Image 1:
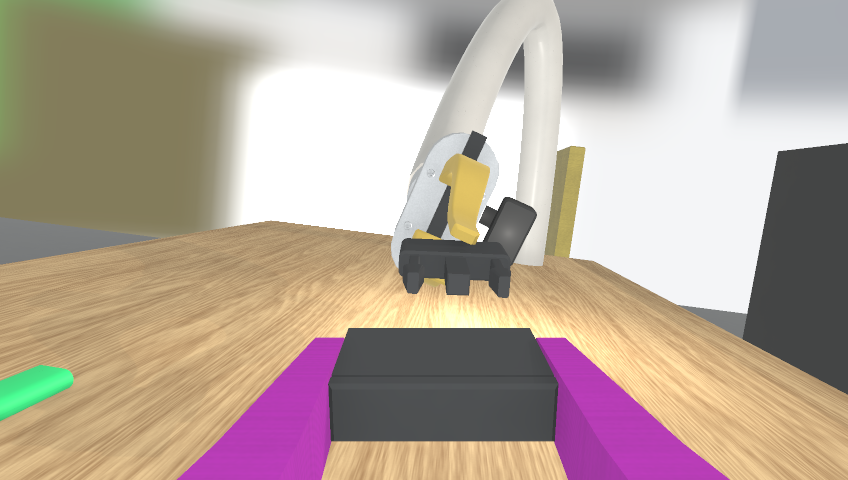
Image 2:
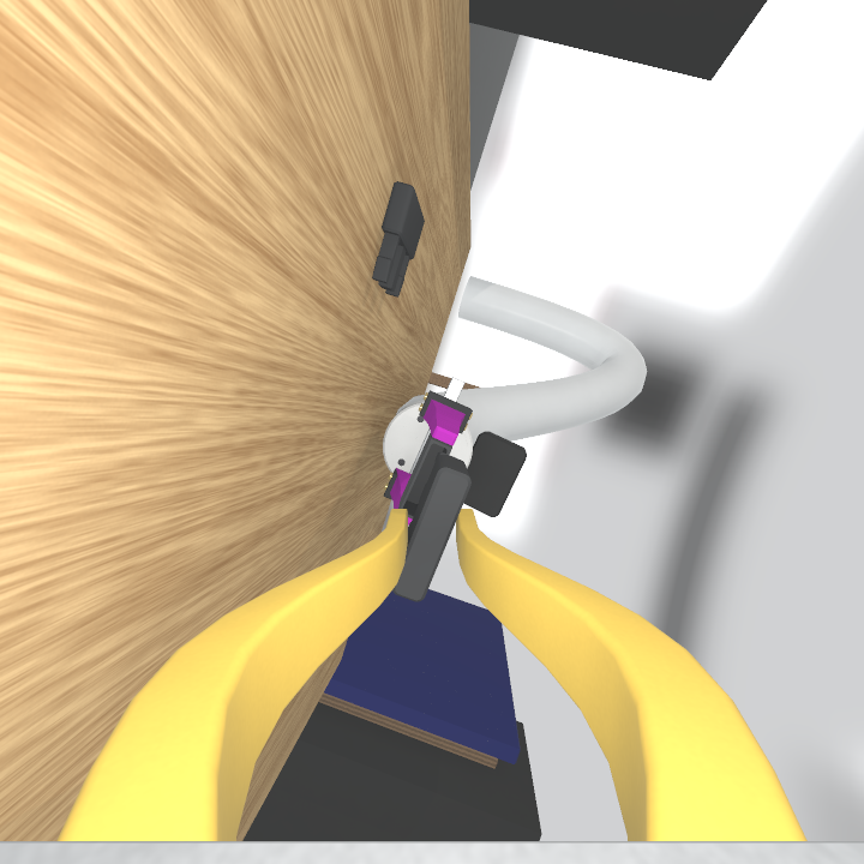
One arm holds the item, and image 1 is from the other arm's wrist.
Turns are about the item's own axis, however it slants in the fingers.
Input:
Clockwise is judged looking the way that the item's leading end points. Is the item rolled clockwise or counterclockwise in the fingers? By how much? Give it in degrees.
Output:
21.3 deg clockwise
